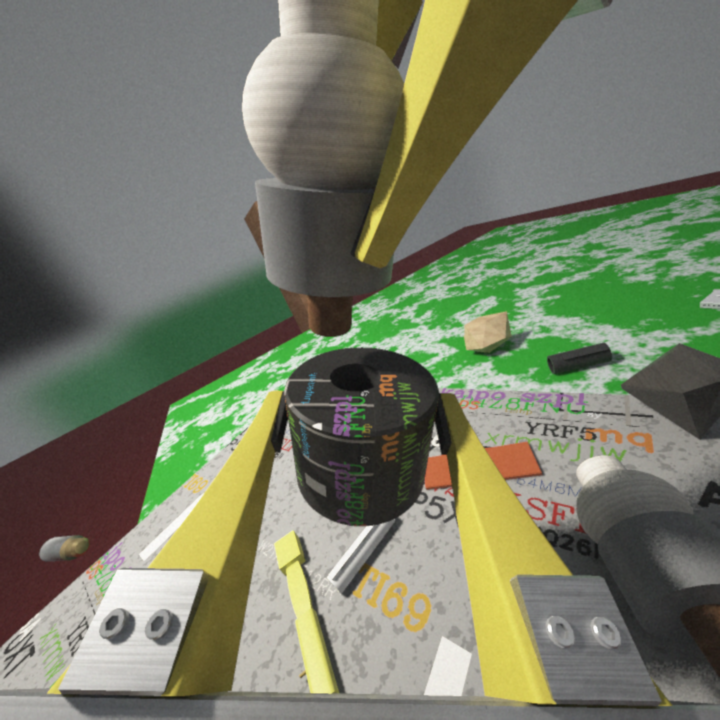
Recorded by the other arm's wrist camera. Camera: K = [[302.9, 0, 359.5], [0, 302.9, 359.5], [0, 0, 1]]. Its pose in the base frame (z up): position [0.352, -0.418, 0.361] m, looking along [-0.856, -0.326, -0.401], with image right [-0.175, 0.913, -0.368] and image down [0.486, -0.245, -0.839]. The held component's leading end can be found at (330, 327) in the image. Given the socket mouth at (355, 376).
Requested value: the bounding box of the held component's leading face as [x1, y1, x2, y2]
[310, 317, 350, 337]

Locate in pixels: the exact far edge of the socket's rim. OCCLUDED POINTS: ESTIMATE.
(354, 363)

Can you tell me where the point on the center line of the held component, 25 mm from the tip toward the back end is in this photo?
(330, 259)

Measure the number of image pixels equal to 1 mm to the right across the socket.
2.8

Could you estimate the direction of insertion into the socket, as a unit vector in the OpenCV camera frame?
[-0.01, 0.87, 0.50]

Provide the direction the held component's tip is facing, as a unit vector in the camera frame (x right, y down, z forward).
[-0.05, 0.82, 0.56]

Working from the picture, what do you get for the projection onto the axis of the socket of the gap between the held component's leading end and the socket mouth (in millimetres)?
12.6

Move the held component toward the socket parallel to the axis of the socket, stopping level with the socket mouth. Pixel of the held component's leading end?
(331, 356)

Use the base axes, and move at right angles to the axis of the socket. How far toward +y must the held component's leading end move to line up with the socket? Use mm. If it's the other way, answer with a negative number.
11.1

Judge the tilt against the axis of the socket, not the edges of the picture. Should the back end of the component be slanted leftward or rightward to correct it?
It should be slanted leftward.

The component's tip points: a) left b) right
a

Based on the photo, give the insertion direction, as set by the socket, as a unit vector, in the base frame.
[0.00, -0.38, -0.92]

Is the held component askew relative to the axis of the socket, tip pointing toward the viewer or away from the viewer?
away

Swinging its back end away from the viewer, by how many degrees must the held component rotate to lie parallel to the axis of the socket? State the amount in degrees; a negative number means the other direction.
4.9

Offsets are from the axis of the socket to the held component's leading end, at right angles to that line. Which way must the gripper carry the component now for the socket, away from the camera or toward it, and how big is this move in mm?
Toward the camera, 15.2 mm.

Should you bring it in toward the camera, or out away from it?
In toward the camera

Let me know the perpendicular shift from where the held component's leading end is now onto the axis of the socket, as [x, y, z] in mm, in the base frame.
[12.7, 11.1, -4.6]
